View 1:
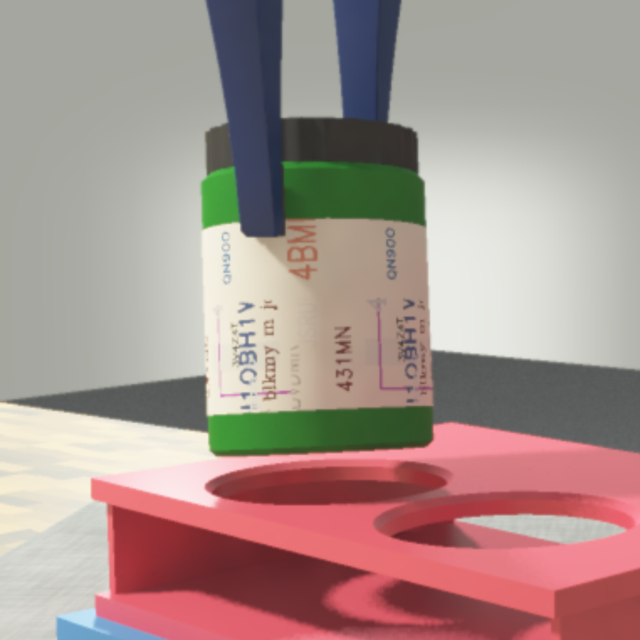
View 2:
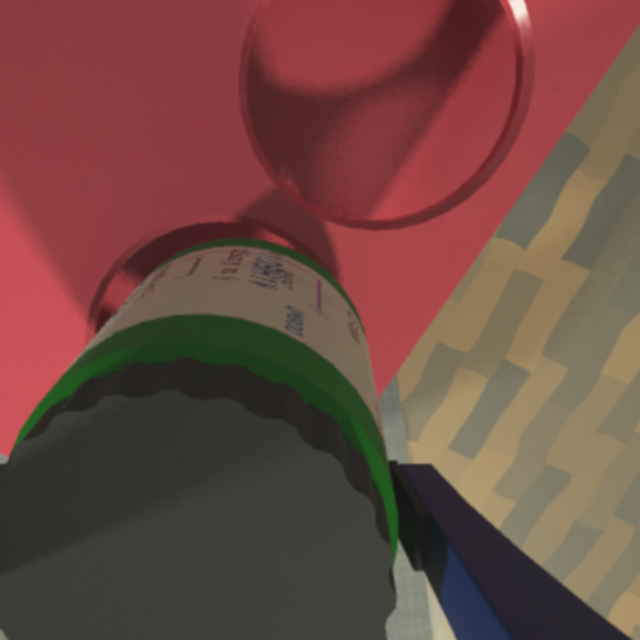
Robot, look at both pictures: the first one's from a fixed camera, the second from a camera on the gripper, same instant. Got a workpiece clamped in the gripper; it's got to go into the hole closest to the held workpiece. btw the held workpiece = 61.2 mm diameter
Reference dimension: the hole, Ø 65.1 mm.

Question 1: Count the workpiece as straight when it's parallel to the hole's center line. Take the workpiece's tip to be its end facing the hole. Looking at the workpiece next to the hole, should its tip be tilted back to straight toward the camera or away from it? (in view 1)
Its tip should be tilted back away from the camera.

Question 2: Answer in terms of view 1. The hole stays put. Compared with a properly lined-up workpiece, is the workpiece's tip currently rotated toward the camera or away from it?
The tip is rotated 9° toward the camera.

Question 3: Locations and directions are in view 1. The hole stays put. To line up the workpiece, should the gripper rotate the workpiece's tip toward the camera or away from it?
Rotate the tip 9° away from the camera.

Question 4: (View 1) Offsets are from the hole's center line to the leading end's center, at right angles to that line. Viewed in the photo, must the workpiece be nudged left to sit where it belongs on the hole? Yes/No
No

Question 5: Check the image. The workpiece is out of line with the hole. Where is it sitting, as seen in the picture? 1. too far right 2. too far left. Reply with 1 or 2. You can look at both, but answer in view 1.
2

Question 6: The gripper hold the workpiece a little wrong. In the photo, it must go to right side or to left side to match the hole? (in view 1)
Right side

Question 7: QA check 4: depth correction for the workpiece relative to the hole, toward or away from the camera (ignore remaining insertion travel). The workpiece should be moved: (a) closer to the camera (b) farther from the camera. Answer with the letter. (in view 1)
b

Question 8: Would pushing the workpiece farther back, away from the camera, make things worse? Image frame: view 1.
No

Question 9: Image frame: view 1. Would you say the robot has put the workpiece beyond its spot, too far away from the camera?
No
